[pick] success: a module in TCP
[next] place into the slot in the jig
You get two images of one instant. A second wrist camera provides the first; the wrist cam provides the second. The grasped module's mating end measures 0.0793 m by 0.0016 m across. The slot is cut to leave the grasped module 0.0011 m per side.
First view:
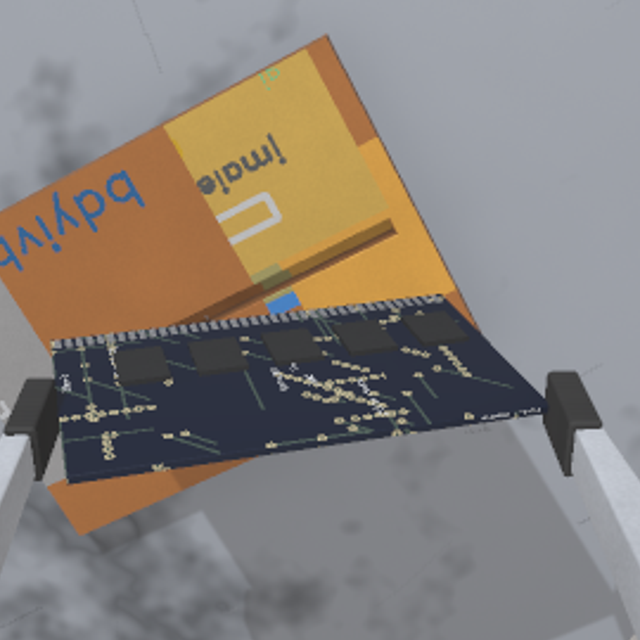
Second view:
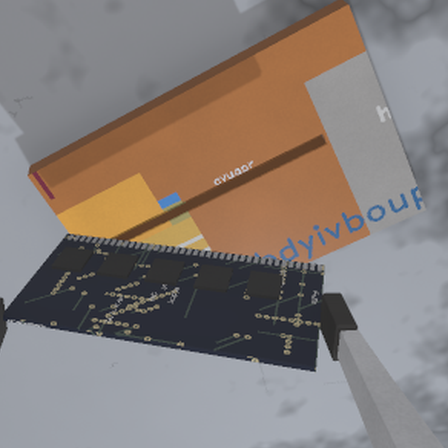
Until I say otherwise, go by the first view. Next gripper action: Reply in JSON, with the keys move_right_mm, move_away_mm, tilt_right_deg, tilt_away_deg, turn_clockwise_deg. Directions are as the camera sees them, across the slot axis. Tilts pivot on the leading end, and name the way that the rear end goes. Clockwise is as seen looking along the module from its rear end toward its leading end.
{"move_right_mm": -6.0, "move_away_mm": 8.3, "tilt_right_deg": -19, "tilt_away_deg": 2, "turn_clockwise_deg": -27}
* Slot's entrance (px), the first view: (226, 308)
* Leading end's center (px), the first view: (253, 319)
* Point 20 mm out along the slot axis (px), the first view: (215, 343)
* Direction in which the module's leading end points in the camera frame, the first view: [-0.23, -0.37, 0.90]
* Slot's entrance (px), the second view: (207, 196)
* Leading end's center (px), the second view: (189, 250)
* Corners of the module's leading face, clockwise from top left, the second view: (72, 233), (318, 264), (318, 268), (73, 238)
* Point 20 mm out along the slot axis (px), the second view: (216, 228)
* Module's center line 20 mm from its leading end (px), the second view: (174, 284)
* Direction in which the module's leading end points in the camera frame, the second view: [0.28, -0.45, 0.85]
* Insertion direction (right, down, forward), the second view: [-0.03, -0.52, 0.85]
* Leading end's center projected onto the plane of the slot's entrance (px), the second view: (182, 213)
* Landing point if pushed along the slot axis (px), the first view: (262, 281)
